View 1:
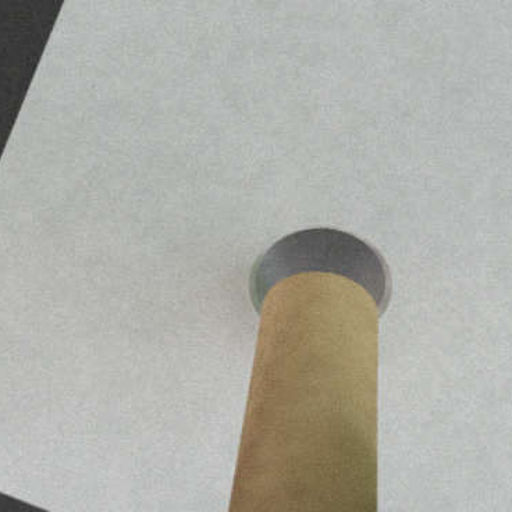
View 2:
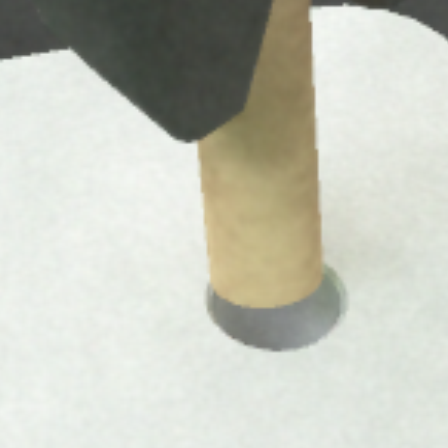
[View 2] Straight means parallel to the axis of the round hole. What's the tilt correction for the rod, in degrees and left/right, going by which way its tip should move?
5° left
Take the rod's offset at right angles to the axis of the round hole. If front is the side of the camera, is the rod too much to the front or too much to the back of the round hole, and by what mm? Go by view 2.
Too much to the back, 0.9 mm.
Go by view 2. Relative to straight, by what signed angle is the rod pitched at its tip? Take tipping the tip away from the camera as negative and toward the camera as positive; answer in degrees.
+10°
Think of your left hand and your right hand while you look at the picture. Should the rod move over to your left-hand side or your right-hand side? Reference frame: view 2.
It should move over to the right-hand side.
